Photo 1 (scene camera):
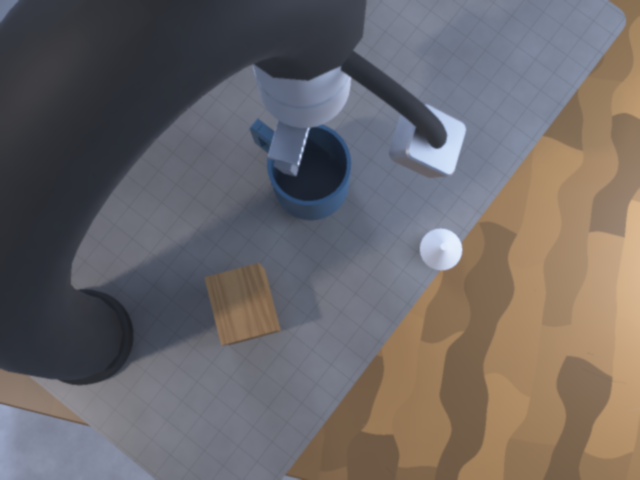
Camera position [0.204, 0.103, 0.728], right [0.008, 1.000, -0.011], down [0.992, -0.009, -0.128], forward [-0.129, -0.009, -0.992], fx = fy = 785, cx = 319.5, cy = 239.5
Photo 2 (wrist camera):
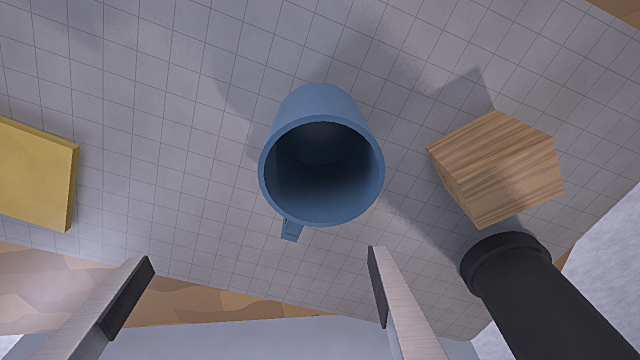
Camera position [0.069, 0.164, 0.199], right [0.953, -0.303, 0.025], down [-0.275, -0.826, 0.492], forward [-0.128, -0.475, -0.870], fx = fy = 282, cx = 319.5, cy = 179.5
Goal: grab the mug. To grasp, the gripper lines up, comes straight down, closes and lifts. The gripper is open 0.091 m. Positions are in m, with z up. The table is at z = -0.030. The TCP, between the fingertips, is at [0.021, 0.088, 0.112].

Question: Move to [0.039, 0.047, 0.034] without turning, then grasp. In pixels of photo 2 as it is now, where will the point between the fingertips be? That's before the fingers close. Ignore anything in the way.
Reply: [323, 212]

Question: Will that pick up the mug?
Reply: Yes

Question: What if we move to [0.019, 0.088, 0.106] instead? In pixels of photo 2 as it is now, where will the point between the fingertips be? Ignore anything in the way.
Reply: [257, 250]

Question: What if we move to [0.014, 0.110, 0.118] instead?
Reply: [216, 232]

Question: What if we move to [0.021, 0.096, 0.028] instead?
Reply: [275, 157]

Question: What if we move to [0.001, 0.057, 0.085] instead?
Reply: [257, 271]

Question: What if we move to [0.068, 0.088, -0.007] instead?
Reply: [341, 130]

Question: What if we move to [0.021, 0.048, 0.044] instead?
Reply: [298, 226]

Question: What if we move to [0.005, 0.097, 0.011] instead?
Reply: [257, 152]

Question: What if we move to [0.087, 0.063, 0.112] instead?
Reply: [425, 261]
